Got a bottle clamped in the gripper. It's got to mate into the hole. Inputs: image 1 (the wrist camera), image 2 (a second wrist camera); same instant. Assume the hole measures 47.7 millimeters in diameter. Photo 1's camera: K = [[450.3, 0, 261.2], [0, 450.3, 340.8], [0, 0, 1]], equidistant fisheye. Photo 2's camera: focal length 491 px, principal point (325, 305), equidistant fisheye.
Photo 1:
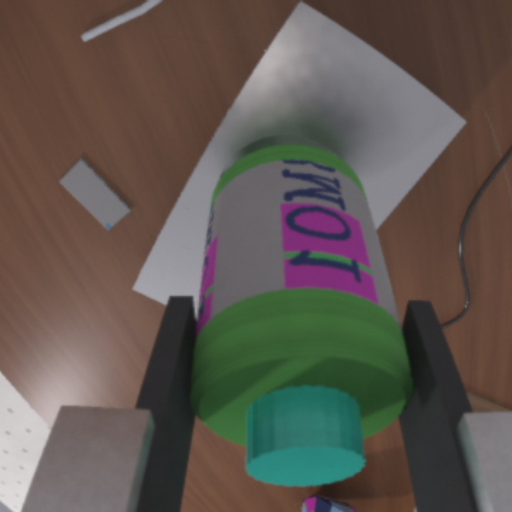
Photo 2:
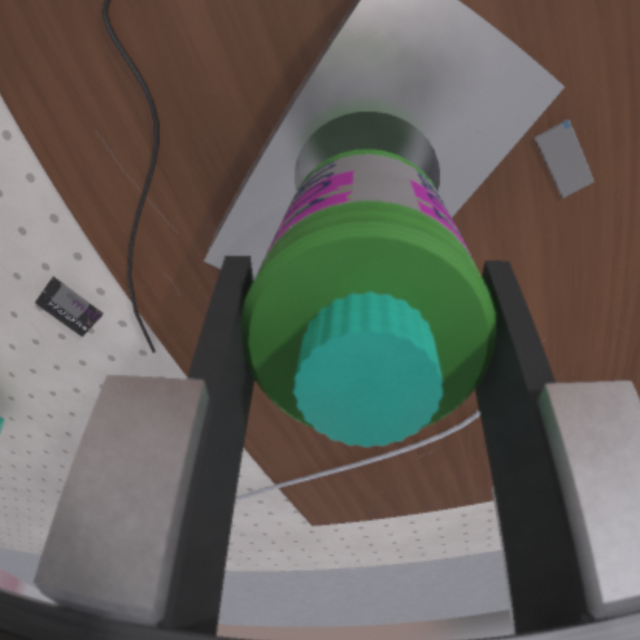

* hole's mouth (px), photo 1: (285, 201)
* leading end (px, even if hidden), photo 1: (288, 207)
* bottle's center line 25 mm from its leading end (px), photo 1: (293, 265)
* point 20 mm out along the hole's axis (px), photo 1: (286, 227)
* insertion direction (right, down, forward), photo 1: [0.03, -0.66, 0.75]
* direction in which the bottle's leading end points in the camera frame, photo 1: [-0.01, -0.81, 0.58]
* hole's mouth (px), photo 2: (367, 180)
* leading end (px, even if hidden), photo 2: (366, 224)
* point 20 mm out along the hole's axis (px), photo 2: (370, 211)
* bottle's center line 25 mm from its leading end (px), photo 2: (367, 256)
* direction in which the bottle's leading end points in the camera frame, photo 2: [0.07, -0.48, 0.88]
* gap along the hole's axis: 0.018 m
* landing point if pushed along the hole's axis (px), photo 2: (364, 195)
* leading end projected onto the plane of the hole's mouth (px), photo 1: (287, 186)
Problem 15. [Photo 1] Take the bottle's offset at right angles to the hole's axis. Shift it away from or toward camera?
Away
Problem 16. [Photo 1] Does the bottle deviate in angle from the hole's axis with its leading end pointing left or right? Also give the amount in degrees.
left, 1°
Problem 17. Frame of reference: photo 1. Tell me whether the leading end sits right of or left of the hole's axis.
right
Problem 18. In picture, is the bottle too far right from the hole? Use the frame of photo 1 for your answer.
Yes
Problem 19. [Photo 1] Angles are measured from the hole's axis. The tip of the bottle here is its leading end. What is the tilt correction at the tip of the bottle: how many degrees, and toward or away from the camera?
13° away from the camera
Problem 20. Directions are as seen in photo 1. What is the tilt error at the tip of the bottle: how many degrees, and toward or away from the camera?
13° toward the camera
